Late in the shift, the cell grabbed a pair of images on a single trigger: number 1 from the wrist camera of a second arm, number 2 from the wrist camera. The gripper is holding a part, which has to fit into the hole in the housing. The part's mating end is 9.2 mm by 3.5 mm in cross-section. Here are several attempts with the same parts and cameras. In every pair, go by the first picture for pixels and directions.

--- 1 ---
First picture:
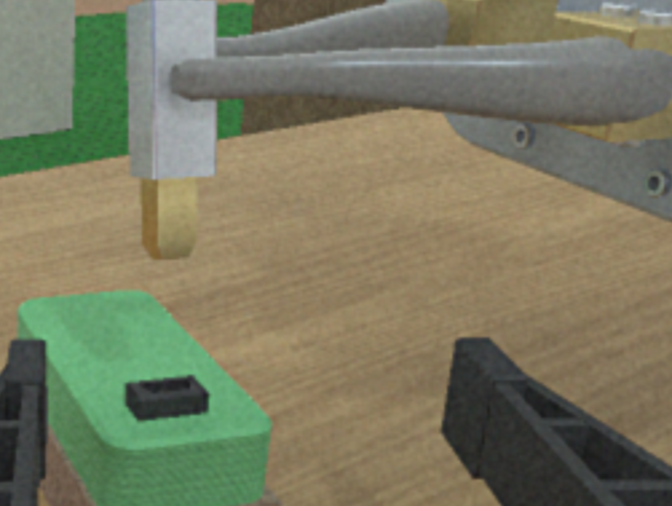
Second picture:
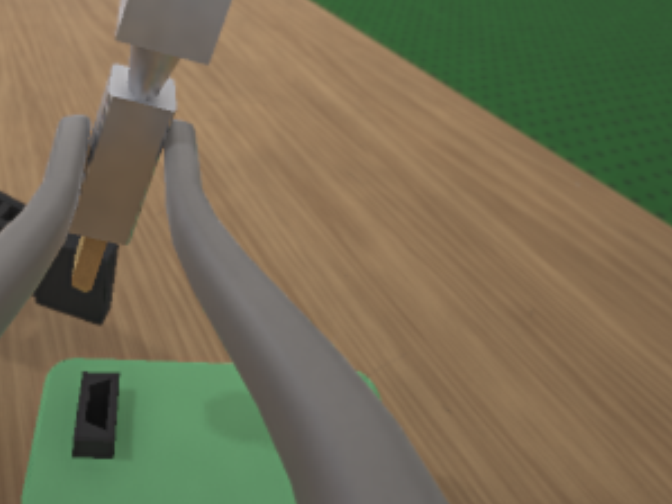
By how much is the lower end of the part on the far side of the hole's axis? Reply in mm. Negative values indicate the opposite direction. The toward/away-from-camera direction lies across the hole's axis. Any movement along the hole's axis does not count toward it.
-5.1

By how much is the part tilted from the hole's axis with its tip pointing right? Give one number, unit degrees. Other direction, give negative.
+5

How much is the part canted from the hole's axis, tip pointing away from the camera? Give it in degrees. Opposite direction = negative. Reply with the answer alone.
-12

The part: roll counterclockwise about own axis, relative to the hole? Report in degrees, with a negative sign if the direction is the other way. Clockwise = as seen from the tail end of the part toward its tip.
+1

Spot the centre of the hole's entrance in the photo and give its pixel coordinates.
(167, 386)

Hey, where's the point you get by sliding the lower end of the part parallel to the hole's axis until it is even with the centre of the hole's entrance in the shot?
(162, 399)

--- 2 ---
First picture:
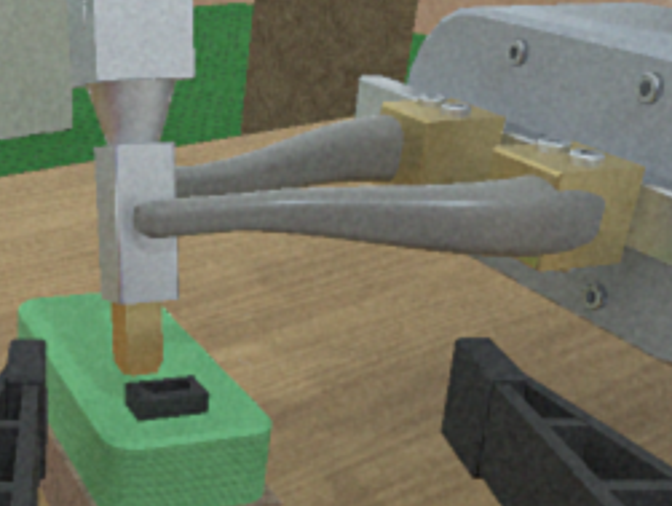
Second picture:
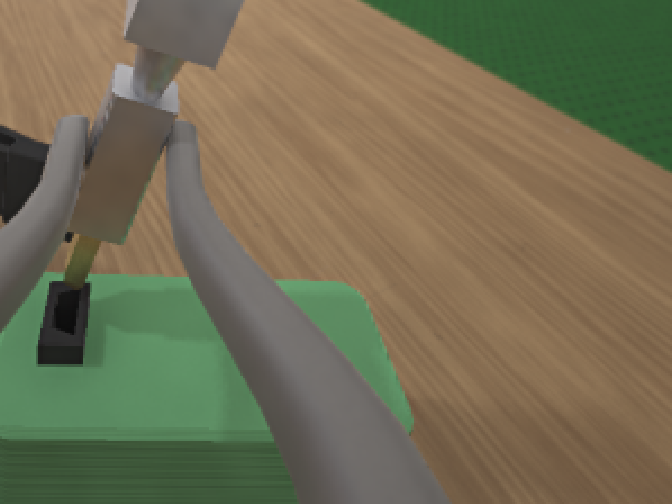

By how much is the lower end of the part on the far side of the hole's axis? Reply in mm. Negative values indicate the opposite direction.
-1.6

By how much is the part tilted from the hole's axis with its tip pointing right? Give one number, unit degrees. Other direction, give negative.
+6

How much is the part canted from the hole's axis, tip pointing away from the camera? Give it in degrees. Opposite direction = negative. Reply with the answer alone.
-15

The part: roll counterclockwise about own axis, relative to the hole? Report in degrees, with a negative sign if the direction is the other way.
0

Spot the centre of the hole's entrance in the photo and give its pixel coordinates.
(167, 386)

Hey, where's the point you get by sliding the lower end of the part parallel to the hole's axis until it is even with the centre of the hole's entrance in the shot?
(141, 388)

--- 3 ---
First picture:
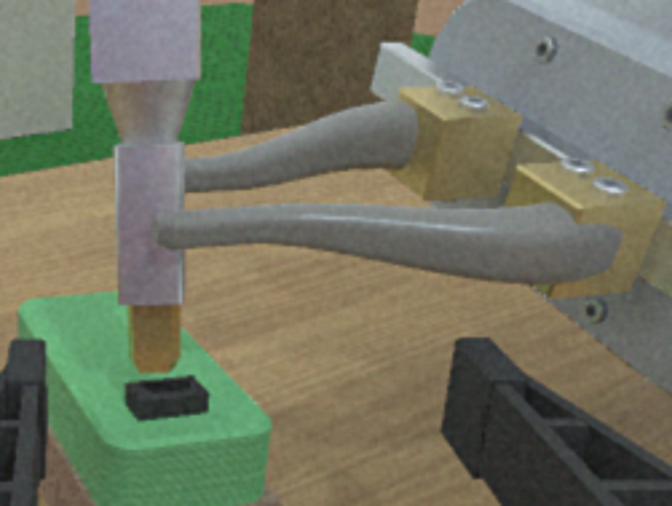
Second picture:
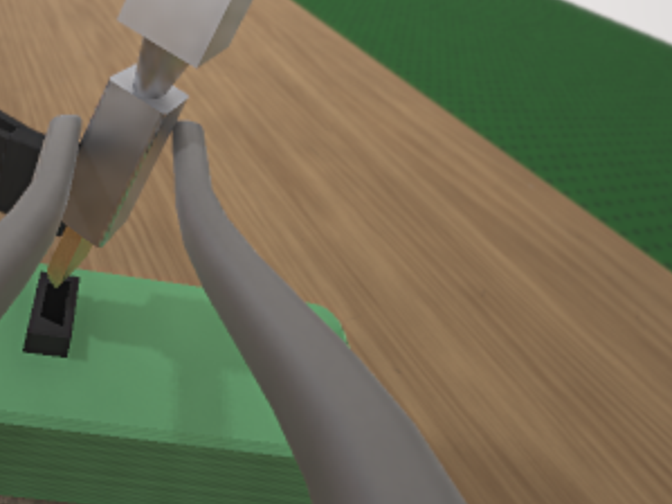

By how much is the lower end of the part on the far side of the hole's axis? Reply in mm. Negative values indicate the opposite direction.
-1.1

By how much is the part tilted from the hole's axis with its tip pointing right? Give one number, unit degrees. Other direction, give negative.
+5

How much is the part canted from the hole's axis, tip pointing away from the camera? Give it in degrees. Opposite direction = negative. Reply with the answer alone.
-11

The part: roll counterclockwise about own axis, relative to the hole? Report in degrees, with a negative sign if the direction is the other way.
-26

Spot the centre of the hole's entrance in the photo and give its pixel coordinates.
(167, 386)

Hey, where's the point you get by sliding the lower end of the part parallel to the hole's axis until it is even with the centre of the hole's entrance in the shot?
(153, 388)

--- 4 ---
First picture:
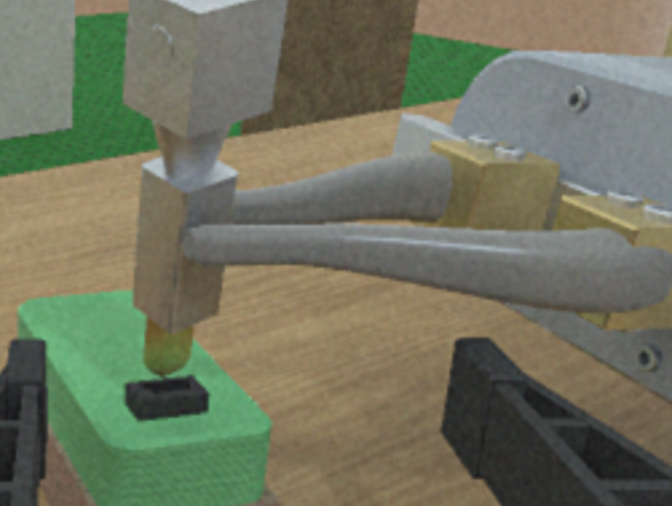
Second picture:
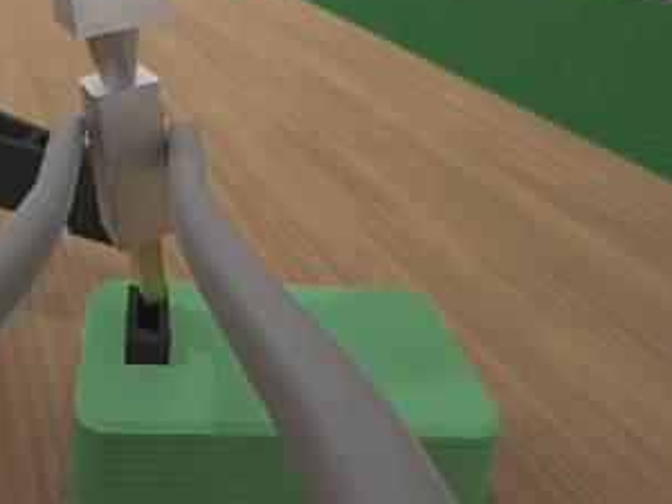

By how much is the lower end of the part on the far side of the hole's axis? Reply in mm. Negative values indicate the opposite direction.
0.0

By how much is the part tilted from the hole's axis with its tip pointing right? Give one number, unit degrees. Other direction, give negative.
-1

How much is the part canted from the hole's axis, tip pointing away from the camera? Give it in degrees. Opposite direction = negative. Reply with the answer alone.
+12

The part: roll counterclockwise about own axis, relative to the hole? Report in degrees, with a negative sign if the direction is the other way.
+20

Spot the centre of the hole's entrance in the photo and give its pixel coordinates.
(167, 386)

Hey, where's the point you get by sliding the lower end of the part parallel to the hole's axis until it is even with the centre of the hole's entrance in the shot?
(167, 386)

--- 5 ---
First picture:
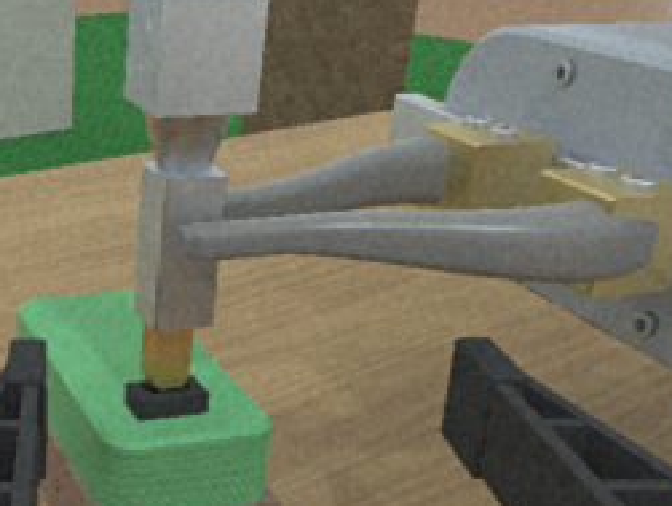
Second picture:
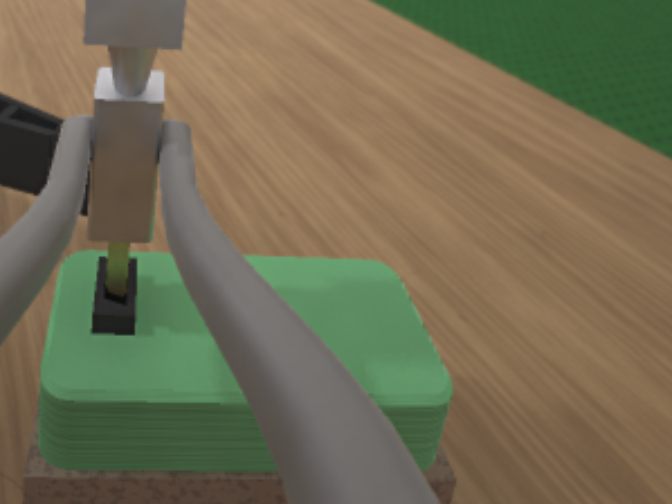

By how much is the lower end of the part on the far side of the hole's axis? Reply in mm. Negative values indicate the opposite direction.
0.0

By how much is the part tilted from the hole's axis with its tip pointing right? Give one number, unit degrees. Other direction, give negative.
0

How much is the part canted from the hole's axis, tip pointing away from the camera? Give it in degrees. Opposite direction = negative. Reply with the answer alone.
0

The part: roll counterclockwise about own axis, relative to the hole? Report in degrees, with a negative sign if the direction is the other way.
0

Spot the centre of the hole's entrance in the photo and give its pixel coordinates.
(167, 386)

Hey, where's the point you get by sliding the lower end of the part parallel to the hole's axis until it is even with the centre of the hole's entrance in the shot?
(167, 386)
